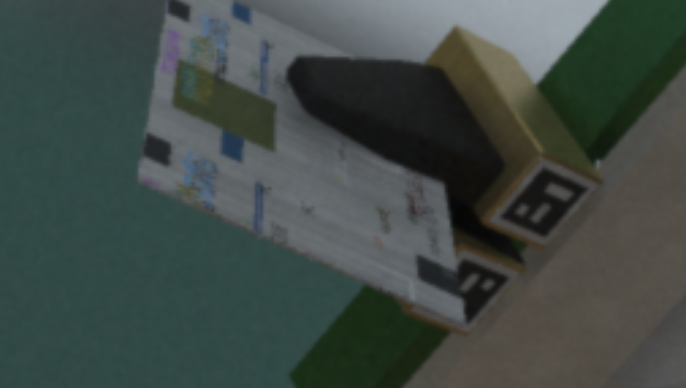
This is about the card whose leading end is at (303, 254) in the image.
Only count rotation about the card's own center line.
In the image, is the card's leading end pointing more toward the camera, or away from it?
Toward

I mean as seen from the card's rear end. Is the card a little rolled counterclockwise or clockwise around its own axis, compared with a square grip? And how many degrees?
9.9° clockwise

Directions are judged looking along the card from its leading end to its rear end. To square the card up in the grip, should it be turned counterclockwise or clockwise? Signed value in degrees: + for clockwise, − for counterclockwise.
9.9

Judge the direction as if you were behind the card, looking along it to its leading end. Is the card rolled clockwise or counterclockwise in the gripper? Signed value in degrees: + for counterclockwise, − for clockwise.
-9.9

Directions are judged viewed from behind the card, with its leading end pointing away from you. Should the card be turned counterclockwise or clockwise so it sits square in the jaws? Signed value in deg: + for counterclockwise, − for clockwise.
9.9
